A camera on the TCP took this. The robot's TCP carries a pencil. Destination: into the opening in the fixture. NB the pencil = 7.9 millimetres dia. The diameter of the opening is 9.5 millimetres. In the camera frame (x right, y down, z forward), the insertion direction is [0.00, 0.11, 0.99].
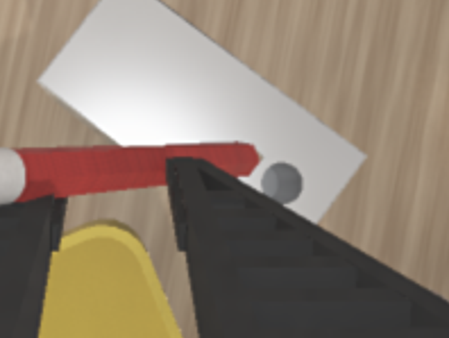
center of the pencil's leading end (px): [262, 157]
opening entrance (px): [282, 183]
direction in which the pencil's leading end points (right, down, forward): [0.52, 0.05, 0.85]
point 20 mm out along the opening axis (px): [299, 183]

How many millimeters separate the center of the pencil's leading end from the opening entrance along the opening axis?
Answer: Unclear from nearly end-on: probably 0 to 17 mm. A side view would help.
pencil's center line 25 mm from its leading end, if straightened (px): [281, 154]
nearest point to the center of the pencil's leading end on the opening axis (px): [286, 183]
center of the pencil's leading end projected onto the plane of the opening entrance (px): [258, 157]

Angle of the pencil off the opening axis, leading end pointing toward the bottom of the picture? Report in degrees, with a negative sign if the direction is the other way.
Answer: -3

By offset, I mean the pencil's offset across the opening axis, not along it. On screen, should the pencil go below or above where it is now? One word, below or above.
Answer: below

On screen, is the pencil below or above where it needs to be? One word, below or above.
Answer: above

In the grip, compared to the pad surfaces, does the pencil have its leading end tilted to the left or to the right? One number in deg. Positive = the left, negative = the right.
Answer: -32

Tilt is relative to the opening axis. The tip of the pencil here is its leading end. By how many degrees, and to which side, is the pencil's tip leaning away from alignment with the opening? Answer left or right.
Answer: 32 degrees, right

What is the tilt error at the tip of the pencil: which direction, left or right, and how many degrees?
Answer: Right, 32°

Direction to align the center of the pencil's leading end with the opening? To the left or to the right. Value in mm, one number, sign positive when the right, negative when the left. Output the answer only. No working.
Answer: 5.2

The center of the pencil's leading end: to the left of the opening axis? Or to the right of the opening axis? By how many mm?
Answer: 5.2 mm left
